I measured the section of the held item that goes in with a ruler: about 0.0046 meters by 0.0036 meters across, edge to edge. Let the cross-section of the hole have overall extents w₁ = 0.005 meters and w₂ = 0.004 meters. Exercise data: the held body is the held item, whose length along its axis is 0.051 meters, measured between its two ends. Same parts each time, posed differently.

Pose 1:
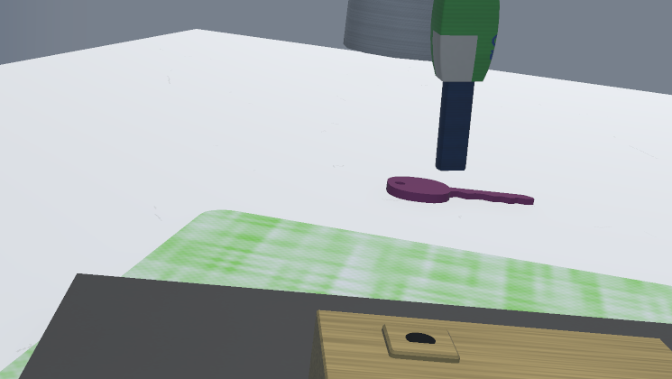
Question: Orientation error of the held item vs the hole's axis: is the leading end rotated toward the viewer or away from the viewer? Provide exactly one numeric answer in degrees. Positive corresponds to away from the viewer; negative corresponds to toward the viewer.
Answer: 5
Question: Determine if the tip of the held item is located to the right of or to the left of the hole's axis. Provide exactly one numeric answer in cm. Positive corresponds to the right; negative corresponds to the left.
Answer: 0.03
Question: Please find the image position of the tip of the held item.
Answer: (450, 168)
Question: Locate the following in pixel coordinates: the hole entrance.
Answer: (420, 339)
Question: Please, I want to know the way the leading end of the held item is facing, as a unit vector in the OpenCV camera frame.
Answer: [-0.03, 0.92, 0.39]
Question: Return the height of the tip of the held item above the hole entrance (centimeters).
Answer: 2.90

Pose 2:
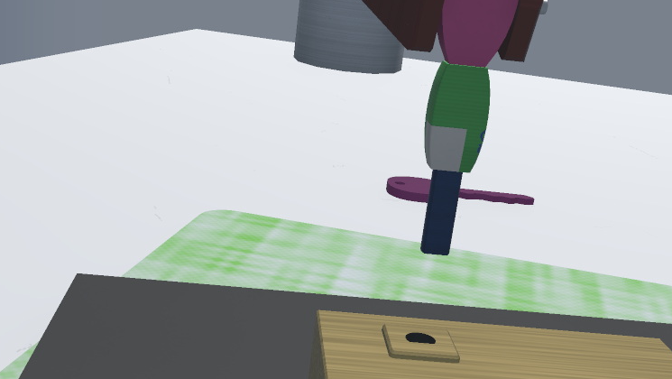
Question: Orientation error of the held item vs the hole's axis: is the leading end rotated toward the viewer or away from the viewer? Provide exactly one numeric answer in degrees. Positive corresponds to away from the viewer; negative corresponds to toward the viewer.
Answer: 0
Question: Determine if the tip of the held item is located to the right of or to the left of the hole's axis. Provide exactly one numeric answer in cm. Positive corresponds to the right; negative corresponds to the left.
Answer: 0.00
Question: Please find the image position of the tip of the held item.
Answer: (434, 251)
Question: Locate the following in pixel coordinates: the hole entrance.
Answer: (420, 339)
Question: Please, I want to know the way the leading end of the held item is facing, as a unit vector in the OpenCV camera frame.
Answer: [-0.11, 0.94, 0.32]
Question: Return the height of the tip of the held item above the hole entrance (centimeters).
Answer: 1.51

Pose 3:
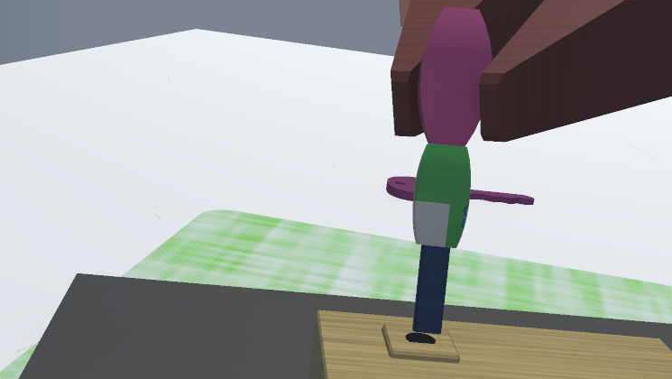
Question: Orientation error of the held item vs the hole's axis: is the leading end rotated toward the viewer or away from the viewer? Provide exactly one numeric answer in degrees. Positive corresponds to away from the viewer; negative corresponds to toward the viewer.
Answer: -16
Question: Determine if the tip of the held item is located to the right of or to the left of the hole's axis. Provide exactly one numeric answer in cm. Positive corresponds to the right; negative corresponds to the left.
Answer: 0.08
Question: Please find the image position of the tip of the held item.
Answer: (426, 332)
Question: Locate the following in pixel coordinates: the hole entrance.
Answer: (420, 339)
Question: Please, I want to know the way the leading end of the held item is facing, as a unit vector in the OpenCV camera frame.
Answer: [-0.10, 0.99, 0.04]
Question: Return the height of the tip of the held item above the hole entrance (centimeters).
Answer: 0.29

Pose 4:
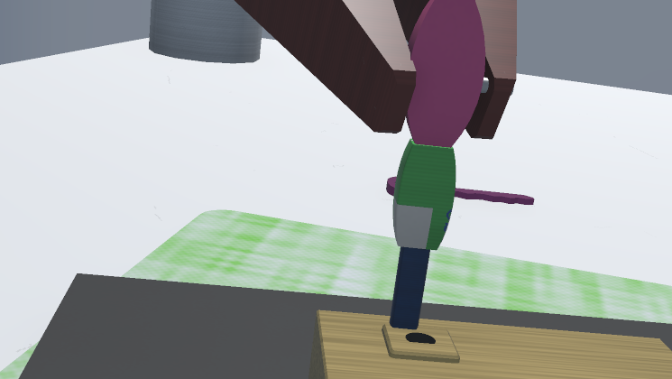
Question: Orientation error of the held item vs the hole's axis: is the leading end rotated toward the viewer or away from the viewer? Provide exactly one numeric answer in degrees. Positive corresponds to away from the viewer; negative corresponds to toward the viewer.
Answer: 0
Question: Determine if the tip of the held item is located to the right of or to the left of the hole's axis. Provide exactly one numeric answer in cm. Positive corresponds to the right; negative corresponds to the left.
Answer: -0.30
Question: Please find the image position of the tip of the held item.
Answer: (403, 325)
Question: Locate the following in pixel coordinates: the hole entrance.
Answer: (420, 339)
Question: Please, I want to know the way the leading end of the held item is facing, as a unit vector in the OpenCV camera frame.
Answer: [-0.11, 0.94, 0.32]
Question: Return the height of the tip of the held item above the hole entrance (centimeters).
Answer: 0.34

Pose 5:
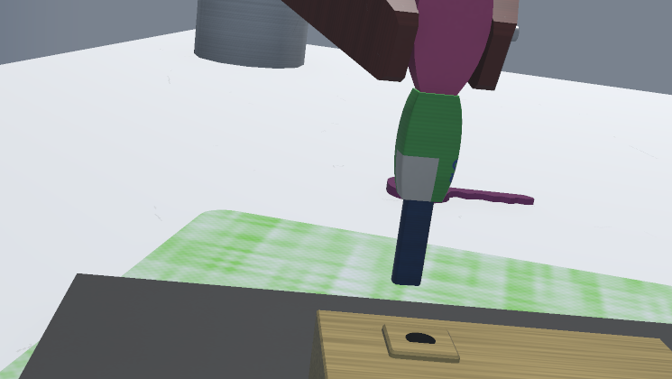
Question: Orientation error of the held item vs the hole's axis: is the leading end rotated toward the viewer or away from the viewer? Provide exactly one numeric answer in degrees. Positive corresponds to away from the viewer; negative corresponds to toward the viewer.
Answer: 0
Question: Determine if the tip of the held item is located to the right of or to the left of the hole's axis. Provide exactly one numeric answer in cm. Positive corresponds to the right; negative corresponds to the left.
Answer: -0.37
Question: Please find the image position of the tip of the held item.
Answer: (405, 282)
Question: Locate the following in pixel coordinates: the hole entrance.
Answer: (420, 339)
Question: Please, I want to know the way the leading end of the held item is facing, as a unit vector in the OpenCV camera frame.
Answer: [-0.11, 0.94, 0.31]
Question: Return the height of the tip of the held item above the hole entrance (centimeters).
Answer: 1.12

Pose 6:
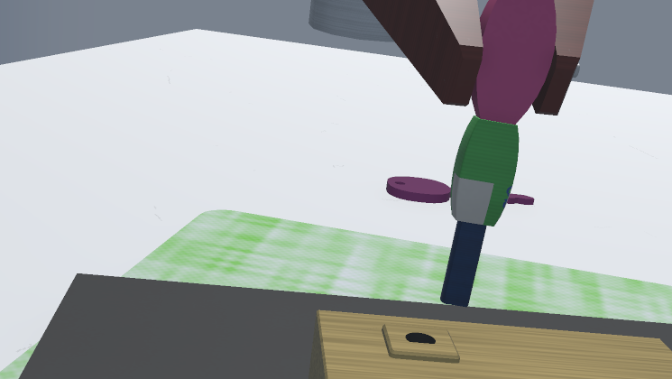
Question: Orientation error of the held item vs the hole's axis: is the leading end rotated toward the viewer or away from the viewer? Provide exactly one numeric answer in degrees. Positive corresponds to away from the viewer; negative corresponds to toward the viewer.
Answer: -4
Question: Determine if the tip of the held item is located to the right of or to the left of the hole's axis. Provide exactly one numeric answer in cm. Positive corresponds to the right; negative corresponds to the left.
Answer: 0.43
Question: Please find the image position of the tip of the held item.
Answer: (453, 302)
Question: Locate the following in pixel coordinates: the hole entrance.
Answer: (420, 339)
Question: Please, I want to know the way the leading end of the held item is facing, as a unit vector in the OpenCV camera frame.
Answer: [-0.17, 0.95, 0.26]
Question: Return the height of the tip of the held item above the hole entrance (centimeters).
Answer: 0.73

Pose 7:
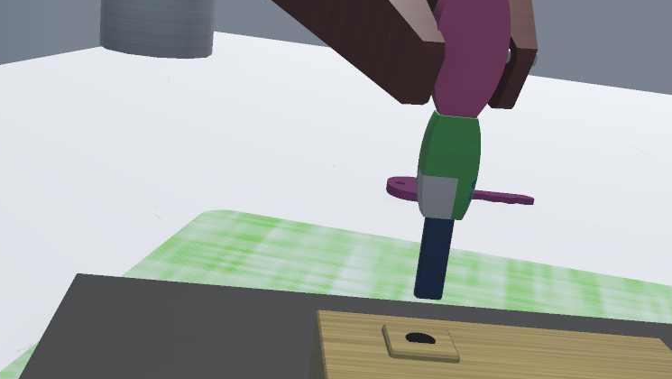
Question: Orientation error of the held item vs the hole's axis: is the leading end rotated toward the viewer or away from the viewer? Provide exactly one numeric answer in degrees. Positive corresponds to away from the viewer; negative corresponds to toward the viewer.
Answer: 0
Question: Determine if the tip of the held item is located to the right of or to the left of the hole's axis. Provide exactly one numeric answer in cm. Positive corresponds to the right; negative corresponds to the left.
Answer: 0.00
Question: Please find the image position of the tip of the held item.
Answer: (427, 296)
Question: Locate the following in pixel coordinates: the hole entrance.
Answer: (420, 339)
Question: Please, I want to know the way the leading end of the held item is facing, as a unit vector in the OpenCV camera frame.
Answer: [-0.10, 0.94, 0.32]
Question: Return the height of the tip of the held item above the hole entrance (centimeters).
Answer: 0.76

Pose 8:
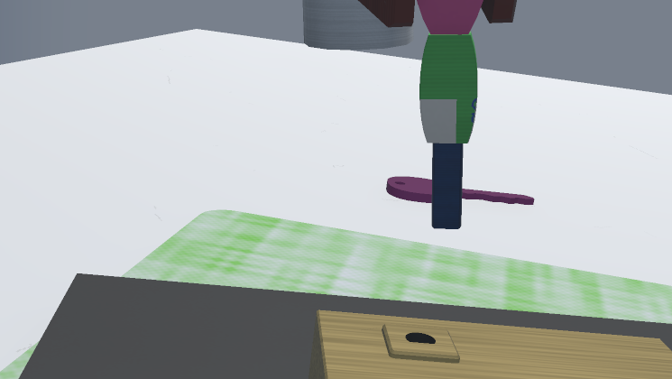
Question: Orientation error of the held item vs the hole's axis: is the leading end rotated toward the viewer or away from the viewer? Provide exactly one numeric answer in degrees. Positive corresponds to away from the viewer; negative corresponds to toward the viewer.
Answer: 3
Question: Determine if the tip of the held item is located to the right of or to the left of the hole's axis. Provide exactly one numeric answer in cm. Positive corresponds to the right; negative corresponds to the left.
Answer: 0.12
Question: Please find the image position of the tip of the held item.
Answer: (446, 226)
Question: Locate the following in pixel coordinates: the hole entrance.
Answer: (420, 339)
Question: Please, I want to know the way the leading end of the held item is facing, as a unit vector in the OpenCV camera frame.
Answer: [0.04, 0.94, 0.33]
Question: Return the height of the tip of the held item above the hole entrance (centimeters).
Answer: 1.96
